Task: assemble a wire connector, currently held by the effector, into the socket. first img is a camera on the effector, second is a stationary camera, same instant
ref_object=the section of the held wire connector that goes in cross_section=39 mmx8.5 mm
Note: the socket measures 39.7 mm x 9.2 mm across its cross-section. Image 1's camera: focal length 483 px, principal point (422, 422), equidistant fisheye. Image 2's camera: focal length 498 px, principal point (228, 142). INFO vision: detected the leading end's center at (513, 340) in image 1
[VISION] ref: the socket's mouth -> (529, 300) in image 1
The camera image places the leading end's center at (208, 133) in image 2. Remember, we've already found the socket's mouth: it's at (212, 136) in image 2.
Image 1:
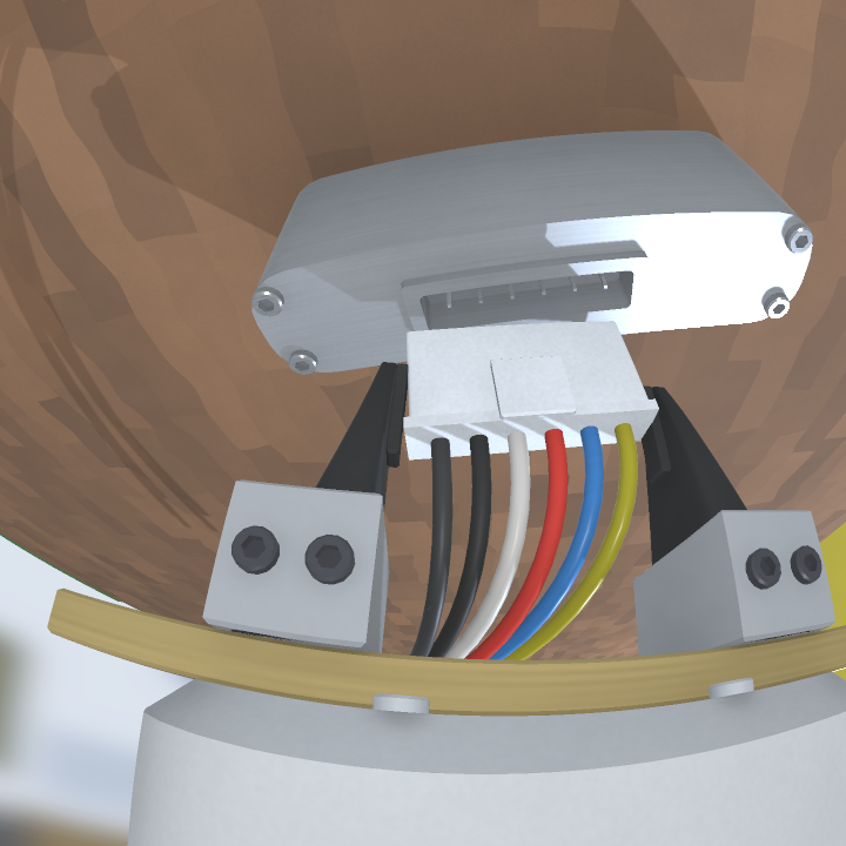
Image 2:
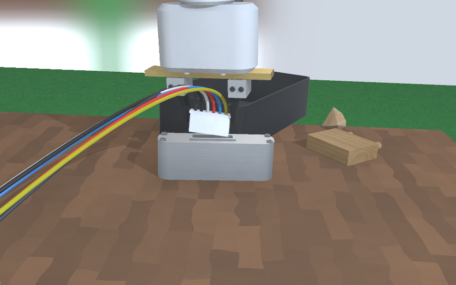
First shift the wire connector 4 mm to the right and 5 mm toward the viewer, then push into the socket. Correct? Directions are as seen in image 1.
No. Tilt the wire connector's back end 4 degrees to the left, pivoting on its leading end. Twist it 9 degrees anticlockwise, as seen from its back end. Then make that move, and guide it straight in.

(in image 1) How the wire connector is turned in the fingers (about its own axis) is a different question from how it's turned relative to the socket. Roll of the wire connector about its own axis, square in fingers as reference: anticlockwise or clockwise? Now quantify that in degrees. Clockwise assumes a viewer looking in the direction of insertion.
anticlockwise, 6 degrees

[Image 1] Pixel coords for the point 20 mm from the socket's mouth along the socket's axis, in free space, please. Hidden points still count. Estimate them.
(545, 382)

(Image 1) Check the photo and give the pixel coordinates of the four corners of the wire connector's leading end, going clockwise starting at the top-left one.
(405, 330), (616, 319), (606, 351), (409, 363)

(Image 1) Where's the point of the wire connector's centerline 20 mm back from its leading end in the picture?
(533, 428)

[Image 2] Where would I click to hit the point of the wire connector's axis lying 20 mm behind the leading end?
(210, 113)

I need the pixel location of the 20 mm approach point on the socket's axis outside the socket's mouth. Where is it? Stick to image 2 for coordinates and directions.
(213, 117)

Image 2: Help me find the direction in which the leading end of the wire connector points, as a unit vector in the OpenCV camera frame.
[-0.10, 0.94, 0.33]

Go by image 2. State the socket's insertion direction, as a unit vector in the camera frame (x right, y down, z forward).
[-0.04, 0.94, 0.34]

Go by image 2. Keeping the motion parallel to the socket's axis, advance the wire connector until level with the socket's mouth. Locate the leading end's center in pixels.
(208, 137)

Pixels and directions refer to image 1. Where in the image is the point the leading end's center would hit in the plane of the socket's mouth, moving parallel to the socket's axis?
(510, 322)

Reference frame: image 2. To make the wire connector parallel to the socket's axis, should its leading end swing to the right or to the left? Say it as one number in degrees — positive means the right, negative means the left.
4

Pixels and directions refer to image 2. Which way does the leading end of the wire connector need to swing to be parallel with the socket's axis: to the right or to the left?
right
